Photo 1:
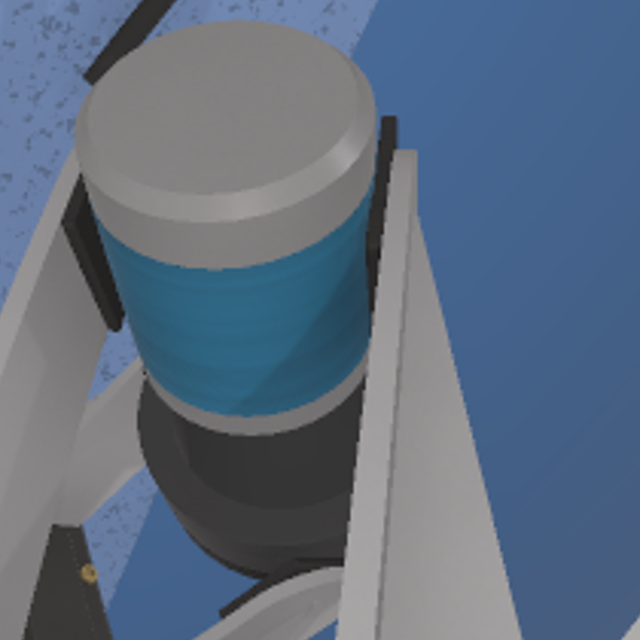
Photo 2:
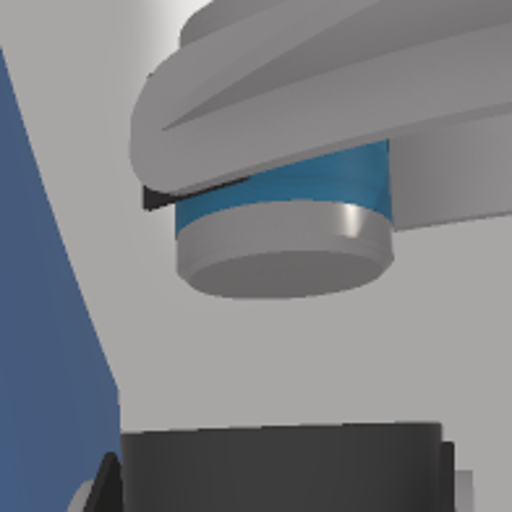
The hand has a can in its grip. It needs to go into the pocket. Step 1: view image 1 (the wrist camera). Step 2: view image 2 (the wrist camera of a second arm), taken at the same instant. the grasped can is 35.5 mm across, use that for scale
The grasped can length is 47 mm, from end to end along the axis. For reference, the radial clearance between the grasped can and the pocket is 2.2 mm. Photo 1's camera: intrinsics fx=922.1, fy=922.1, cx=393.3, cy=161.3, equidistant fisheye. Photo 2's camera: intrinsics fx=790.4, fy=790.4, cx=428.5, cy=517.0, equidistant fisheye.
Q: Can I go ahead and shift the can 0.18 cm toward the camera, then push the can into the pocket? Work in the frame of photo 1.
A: Not yet. That move goes the wrong way. Tilt the can's tail end 3° left and 3° toward the camera, pivoting on its leading end. Shift the can 0.18 cm away from the camera. Then push it straight in.
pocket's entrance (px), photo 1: [283, 403]
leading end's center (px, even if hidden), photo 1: [258, 340]
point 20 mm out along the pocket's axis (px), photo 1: [269, 343]
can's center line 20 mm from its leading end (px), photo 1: [244, 253]
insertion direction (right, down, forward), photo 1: [0.02, 0.68, 0.73]
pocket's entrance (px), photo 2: [280, 425]
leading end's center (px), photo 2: [286, 277]
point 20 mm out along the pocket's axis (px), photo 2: [278, 304]
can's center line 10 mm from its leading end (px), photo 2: [283, 219]
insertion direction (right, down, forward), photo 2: [0.02, 0.99, 0.12]
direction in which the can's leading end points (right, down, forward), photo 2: [0.07, 1.00, 0.07]
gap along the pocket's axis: 2.41 cm
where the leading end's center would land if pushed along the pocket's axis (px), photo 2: [288, 425]
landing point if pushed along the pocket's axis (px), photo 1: [277, 414]
